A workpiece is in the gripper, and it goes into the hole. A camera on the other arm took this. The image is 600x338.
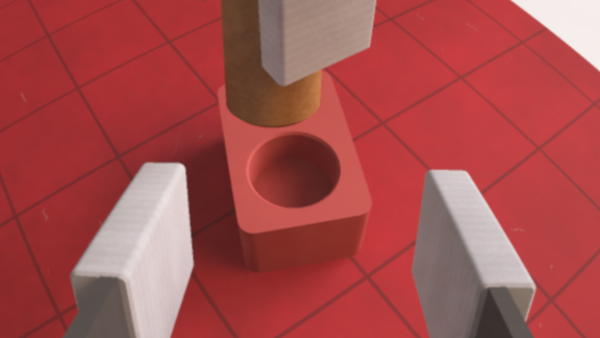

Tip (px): (272, 106)
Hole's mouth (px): (293, 168)
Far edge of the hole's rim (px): (292, 133)
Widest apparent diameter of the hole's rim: 89 px
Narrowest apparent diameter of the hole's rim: 73 px
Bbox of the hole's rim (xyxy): [248, 133, 337, 206]
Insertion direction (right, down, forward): [0.00, 0.52, 0.85]
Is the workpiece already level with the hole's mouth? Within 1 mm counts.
No
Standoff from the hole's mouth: 28 mm
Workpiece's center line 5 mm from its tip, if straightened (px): (272, 94)
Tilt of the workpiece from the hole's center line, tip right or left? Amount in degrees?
1° left
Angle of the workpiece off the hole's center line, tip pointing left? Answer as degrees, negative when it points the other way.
1
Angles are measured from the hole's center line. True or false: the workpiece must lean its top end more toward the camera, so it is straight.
True
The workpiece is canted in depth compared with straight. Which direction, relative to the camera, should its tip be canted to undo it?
Away from the camera
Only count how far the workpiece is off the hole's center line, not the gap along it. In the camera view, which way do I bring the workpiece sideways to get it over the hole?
To the right
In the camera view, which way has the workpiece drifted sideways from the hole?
To the left
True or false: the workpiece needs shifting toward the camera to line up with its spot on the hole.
True
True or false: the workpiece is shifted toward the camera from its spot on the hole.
False
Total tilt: 18°
